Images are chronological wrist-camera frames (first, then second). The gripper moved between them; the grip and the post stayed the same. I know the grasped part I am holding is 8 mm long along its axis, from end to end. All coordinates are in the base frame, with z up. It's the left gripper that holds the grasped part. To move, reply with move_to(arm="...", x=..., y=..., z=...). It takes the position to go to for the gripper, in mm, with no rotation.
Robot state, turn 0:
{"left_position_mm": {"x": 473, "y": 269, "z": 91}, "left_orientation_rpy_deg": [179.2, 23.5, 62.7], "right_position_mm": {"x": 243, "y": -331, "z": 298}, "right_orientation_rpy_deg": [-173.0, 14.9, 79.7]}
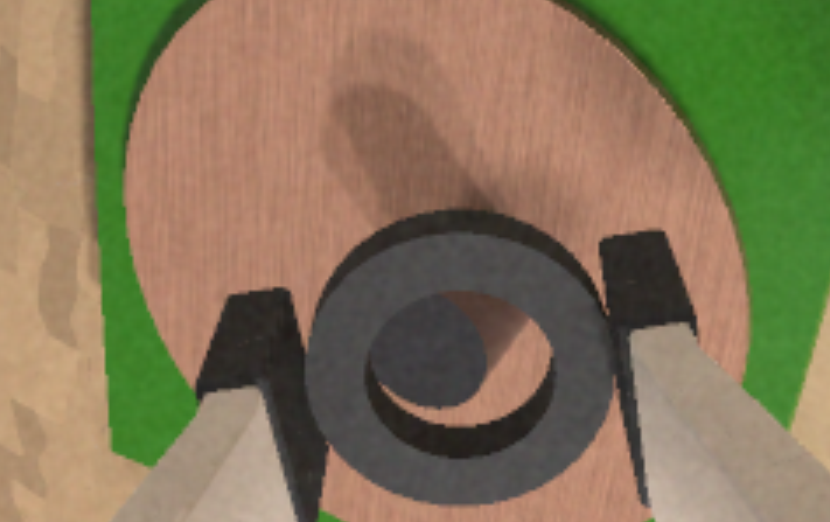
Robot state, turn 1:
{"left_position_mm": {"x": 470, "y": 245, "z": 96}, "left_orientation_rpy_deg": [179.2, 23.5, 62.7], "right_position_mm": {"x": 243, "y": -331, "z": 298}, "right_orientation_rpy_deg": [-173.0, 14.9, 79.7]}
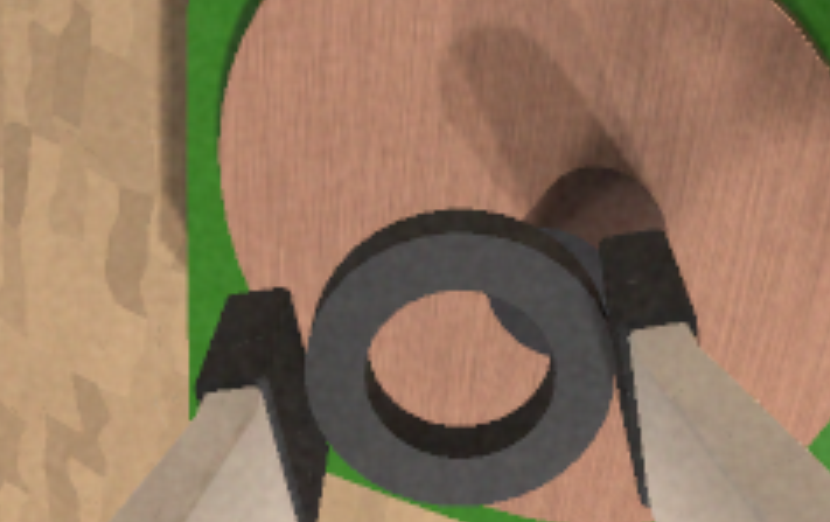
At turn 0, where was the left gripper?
{"x": 473, "y": 269, "z": 91}

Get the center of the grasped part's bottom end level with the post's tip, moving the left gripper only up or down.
move_to(arm="left", x=470, y=245, z=62)

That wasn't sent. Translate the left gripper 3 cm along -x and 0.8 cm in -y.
move_to(arm="left", x=440, y=237, z=96)

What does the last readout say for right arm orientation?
[-173.0, 14.9, 79.7]
